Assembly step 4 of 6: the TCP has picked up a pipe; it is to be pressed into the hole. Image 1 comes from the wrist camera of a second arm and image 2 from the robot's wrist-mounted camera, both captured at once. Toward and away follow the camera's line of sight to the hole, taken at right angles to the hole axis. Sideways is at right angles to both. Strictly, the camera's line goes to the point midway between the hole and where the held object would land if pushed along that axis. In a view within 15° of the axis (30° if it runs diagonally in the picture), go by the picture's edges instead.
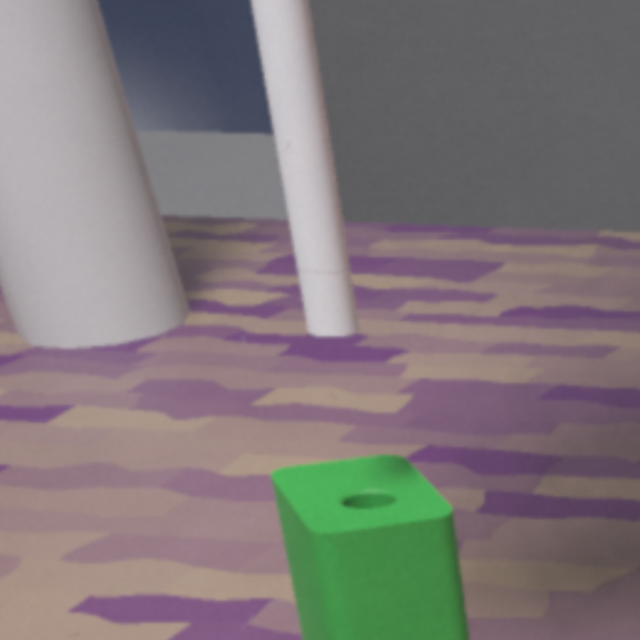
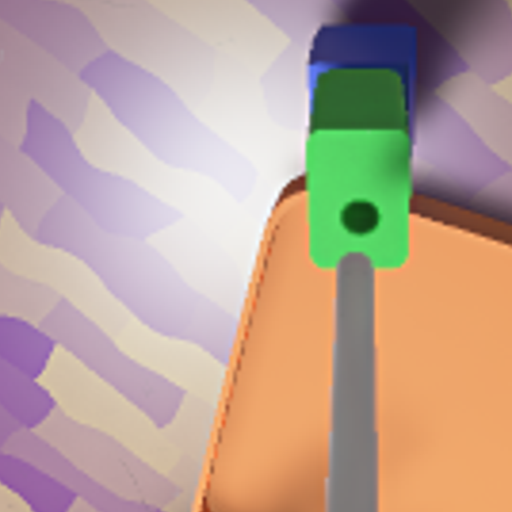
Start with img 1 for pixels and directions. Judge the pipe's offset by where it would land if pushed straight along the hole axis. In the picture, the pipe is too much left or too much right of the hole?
Too much left
